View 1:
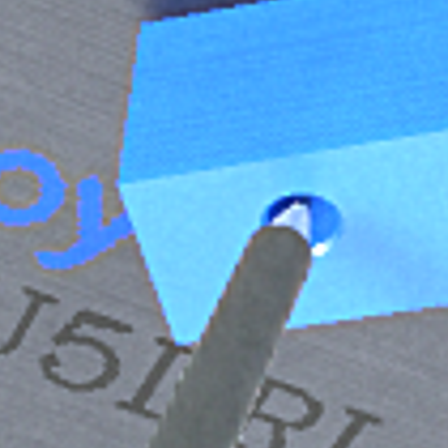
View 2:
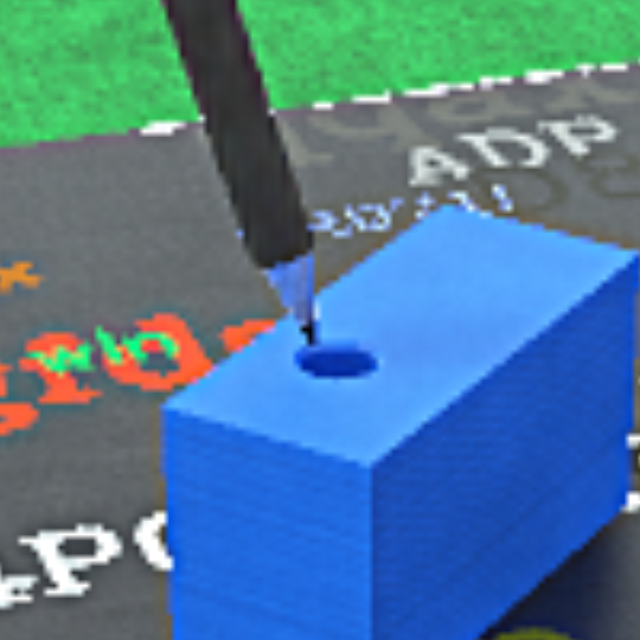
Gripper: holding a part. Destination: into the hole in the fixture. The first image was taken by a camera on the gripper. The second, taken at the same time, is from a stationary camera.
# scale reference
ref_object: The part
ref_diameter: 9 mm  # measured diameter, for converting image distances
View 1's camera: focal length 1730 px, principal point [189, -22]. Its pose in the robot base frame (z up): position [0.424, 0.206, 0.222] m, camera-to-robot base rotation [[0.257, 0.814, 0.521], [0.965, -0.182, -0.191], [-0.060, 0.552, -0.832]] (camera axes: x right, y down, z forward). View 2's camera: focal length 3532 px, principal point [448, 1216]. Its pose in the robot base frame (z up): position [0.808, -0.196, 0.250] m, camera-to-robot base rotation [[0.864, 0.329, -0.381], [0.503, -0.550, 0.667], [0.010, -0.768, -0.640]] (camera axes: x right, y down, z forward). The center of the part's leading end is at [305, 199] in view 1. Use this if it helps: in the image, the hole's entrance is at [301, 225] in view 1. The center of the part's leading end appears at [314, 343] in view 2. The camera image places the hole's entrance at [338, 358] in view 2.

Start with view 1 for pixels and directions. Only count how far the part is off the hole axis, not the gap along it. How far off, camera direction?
5 mm too close to the camera.
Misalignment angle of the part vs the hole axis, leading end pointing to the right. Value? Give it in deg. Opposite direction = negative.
13
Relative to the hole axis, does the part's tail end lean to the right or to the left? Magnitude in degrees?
left, 13°
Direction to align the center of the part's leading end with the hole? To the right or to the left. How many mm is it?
0 mm
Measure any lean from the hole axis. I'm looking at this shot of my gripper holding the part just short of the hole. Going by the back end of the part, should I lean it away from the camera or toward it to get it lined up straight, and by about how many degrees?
Away from the camera, 10°
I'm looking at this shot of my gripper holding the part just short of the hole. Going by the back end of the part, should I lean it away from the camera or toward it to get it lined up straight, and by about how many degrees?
Away from the camera, 10°
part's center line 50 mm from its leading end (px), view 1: [202, 421]
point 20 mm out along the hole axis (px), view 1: [300, 328]
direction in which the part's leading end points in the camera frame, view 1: [0.29, -0.39, 0.87]
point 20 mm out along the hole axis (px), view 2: [337, 214]
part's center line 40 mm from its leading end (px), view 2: [220, 65]
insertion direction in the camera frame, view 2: [-0.01, 0.77, 0.64]
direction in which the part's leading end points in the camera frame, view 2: [0.27, 0.71, 0.66]
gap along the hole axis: 0 mm
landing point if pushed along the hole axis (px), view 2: [314, 345]
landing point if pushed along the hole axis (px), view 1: [305, 198]
